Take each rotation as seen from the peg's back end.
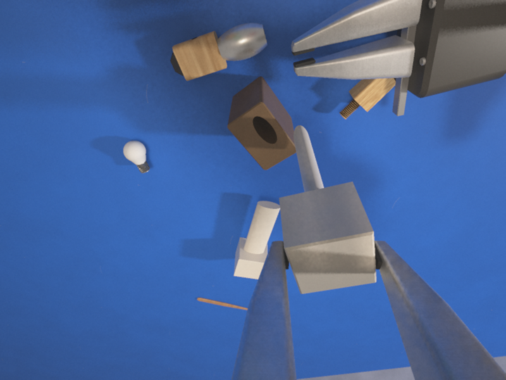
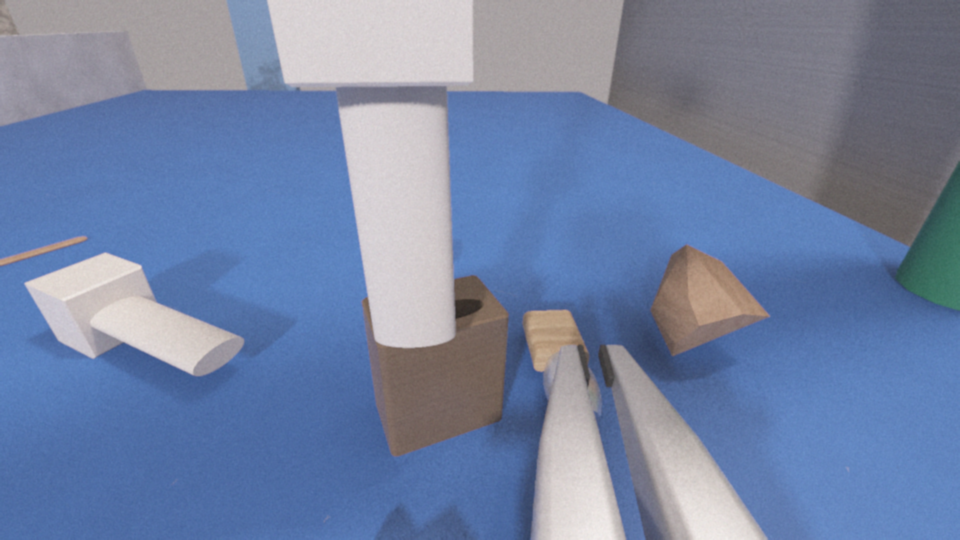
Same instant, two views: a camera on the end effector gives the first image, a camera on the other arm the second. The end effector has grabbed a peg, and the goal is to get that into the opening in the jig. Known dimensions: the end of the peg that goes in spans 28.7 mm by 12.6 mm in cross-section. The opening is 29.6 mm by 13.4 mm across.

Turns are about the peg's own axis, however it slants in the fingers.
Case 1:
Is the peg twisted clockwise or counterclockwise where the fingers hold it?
counterclockwise
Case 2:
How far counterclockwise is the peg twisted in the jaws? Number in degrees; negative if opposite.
+15
